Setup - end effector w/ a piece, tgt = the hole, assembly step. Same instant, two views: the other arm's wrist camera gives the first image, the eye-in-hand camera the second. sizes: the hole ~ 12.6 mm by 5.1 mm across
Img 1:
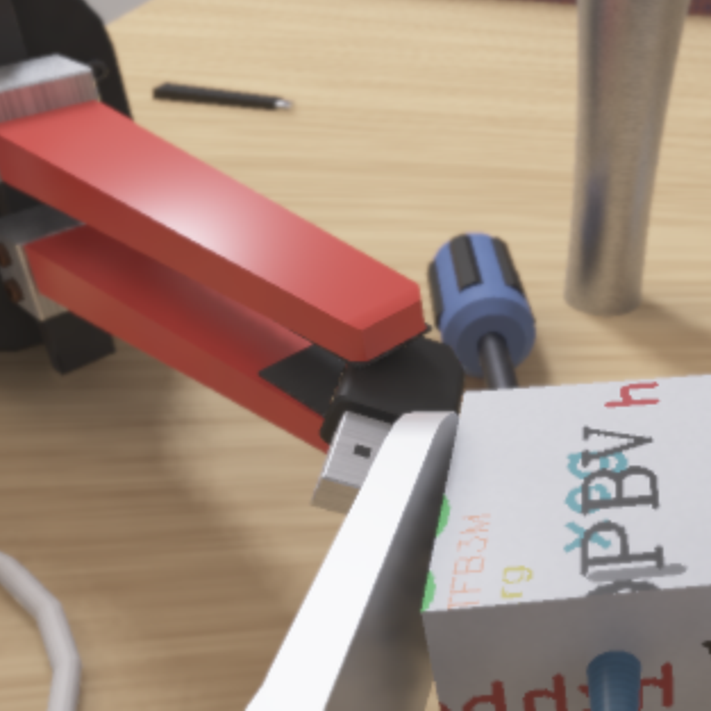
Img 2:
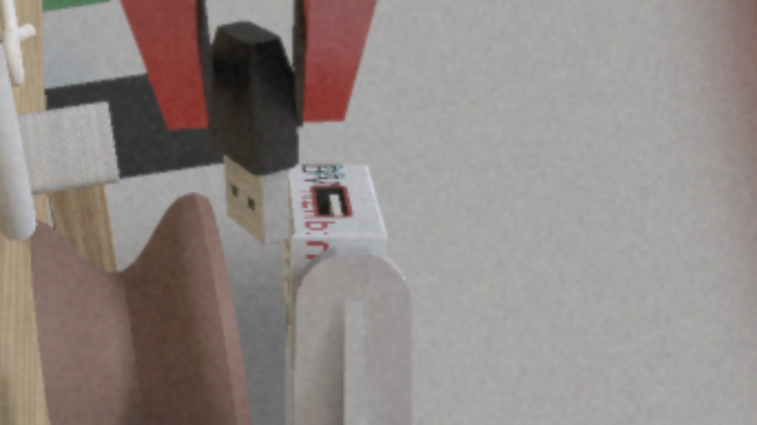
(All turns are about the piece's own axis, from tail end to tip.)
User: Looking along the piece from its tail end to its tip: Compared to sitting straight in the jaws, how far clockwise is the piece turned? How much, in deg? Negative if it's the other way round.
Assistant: -28

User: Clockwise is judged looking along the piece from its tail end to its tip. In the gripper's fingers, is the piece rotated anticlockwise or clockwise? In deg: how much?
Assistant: Anticlockwise, 28°

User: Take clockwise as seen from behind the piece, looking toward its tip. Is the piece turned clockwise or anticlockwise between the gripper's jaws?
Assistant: Anticlockwise

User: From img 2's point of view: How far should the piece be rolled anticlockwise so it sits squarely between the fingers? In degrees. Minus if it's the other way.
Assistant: -28
